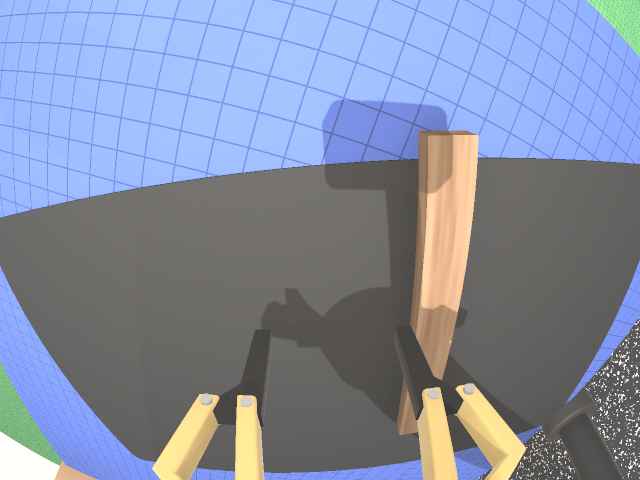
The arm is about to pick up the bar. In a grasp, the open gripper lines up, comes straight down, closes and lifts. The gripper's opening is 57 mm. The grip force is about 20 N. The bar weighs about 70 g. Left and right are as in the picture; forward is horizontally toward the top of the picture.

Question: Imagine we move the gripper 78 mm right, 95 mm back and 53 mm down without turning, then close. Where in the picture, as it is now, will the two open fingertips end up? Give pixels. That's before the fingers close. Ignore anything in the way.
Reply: [389, 373] and [455, 366]

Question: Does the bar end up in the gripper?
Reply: Yes.
